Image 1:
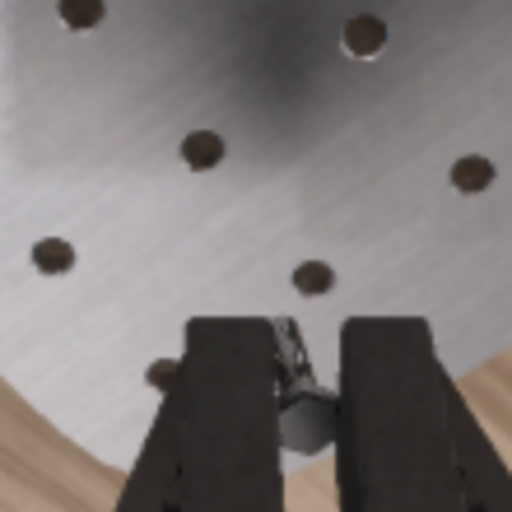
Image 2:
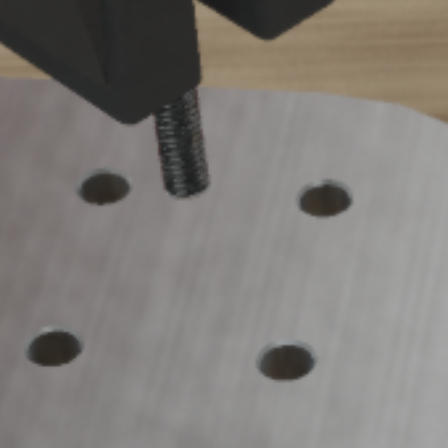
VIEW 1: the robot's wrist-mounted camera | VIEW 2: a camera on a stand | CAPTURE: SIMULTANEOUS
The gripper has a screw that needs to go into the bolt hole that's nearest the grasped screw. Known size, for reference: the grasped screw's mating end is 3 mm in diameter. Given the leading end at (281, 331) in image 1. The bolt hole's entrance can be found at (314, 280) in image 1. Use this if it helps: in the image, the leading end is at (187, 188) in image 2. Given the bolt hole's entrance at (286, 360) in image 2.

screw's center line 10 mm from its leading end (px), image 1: (297, 386)
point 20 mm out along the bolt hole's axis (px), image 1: (327, 411)
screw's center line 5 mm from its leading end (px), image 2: (177, 120)
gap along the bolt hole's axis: 14.7 mm
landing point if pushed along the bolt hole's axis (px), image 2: (206, 357)
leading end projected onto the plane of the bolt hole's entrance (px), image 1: (275, 239)
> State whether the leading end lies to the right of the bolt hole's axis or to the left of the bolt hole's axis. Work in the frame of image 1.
left
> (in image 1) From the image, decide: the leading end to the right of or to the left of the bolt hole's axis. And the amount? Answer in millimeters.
left, 3.0 mm
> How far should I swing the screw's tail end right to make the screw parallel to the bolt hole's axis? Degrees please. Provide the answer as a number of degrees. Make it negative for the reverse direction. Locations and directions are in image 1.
-5
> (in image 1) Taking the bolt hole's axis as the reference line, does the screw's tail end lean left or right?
right
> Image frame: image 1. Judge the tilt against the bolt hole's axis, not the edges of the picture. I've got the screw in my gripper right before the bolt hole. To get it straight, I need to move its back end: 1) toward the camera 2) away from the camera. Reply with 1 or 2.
2
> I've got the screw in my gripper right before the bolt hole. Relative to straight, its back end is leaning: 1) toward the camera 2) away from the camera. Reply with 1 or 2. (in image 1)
1
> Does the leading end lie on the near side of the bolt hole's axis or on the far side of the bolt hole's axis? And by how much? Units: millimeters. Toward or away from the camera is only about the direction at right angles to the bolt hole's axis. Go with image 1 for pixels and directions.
near side, 4.4 mm
